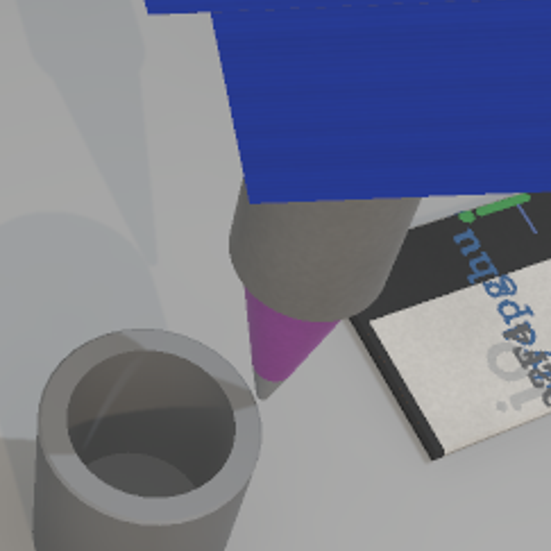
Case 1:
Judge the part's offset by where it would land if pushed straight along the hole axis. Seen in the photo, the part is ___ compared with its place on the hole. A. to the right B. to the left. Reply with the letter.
A

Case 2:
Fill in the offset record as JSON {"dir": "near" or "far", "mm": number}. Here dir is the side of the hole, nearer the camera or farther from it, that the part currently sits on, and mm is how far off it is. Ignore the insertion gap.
{"dir": "far", "mm": 7}

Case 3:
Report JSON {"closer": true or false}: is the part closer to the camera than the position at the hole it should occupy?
{"closer": false}

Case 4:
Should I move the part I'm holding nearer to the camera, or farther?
I should move it nearer.
